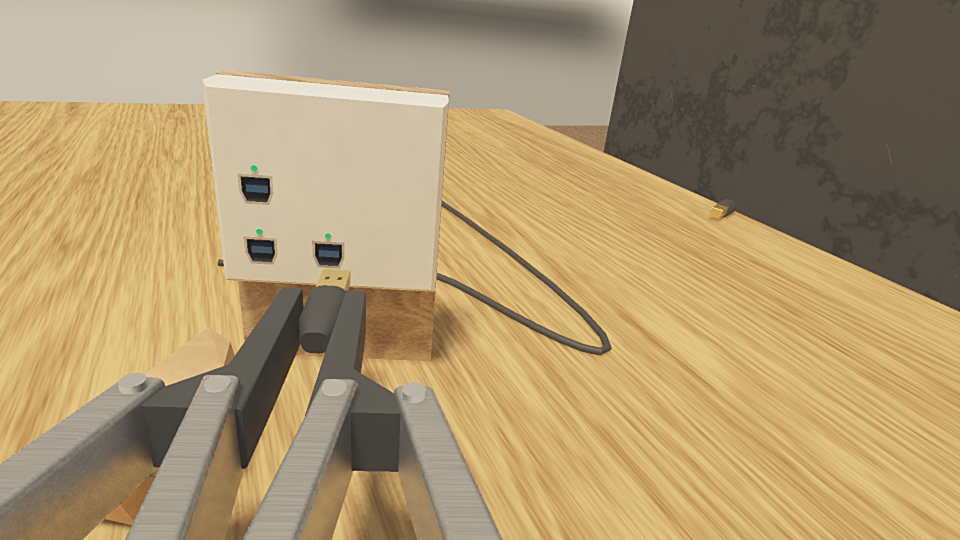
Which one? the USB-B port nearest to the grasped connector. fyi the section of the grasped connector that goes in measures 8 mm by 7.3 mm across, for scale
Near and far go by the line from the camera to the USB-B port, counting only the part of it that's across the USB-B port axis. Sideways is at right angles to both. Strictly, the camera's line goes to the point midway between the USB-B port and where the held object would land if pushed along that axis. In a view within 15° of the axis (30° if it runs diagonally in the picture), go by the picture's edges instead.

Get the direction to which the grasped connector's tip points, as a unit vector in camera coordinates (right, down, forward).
[-0.06, -0.47, 0.88]
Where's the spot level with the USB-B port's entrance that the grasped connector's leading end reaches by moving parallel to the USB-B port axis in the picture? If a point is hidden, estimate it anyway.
[343, 261]
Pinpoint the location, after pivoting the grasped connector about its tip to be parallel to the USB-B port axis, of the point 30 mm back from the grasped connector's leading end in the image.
[317, 334]
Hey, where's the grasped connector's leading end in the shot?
[337, 279]
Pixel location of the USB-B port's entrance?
[328, 254]
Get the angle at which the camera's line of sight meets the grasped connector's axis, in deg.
31°
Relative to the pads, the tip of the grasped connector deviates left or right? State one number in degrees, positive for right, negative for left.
0
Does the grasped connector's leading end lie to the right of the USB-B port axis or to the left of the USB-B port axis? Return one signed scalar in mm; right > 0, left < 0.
5.2
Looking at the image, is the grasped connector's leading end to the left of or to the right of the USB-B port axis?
Right
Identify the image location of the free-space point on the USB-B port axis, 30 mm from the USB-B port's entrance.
[308, 301]
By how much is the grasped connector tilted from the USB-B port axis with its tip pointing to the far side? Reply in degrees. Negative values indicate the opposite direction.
-1
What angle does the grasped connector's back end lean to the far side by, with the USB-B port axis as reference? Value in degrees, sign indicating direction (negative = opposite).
1
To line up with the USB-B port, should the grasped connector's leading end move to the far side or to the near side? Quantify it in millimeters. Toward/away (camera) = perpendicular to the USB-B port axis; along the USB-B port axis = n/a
Near side, 0.3 mm
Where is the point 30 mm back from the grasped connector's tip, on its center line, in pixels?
[317, 336]
